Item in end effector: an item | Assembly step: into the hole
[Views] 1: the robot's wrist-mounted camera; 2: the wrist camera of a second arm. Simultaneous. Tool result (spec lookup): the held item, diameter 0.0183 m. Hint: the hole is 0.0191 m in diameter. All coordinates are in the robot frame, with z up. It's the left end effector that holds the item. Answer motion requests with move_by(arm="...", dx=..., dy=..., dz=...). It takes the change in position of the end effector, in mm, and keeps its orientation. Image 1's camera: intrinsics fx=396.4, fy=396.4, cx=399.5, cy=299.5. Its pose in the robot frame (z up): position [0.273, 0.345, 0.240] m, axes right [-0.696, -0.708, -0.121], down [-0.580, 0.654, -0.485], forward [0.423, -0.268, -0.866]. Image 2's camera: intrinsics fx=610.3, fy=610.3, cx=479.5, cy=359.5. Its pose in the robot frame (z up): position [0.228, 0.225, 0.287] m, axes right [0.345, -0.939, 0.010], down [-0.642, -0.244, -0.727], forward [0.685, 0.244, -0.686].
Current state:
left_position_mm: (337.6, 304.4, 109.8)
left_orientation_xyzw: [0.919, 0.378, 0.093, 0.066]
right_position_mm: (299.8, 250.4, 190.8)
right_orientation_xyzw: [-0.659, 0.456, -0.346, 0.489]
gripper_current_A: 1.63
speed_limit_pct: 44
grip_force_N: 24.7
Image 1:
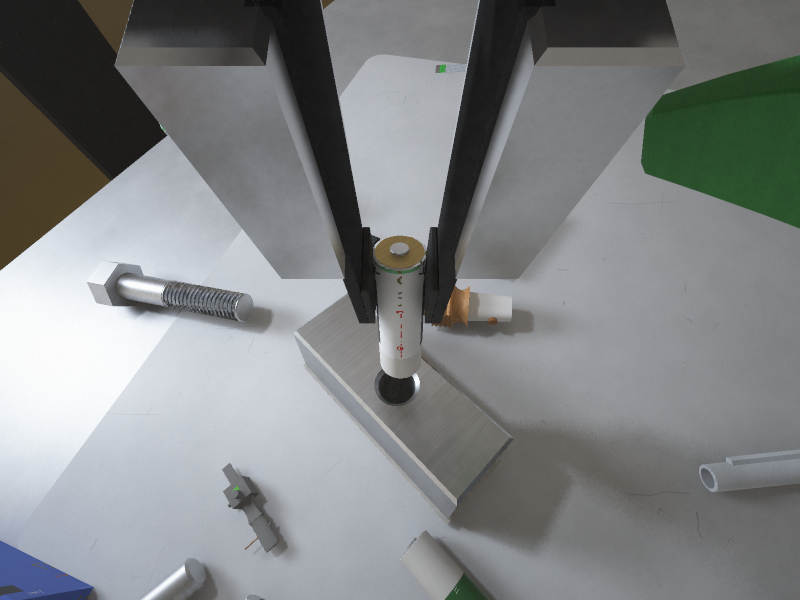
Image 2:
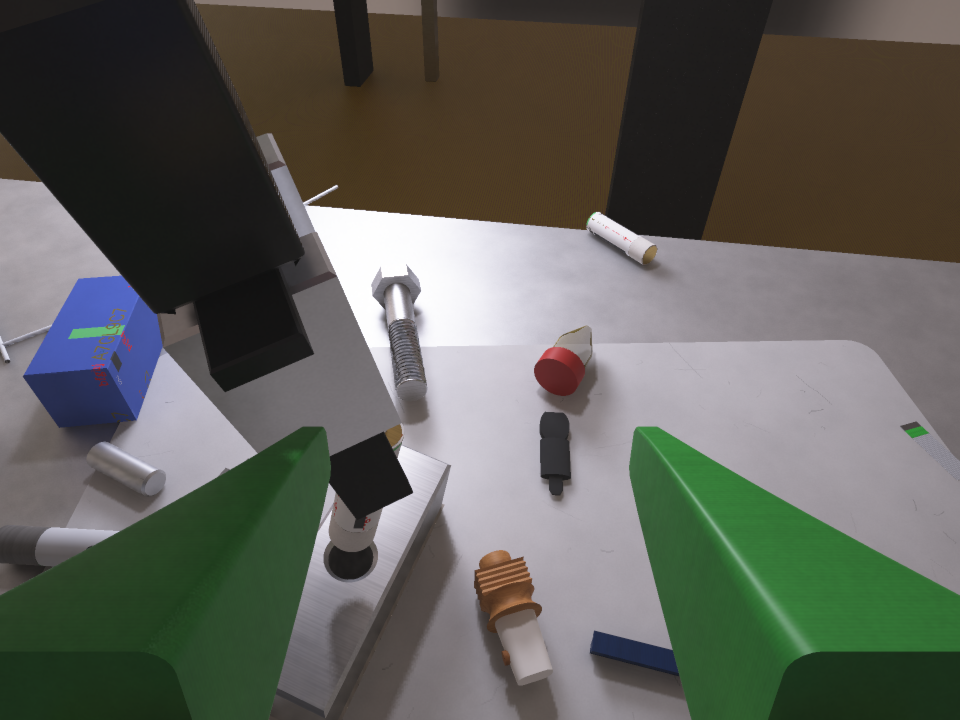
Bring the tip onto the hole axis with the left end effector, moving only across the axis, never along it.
move_by(arm="left", dx=1.8, dy=0.9, dz=0.2)

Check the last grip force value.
24.7 N
